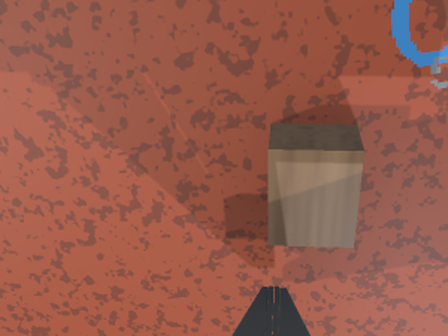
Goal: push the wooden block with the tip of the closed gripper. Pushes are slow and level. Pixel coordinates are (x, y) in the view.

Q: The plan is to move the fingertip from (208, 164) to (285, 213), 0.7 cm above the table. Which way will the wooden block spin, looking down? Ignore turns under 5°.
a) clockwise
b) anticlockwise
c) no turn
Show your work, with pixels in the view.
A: In the view, it goes mostly right.
The center of mass is at (312, 185).
The push's line passes below the center of mass.
Pushing right, below the center of mass, turns it counterclockwise.
Answer: b
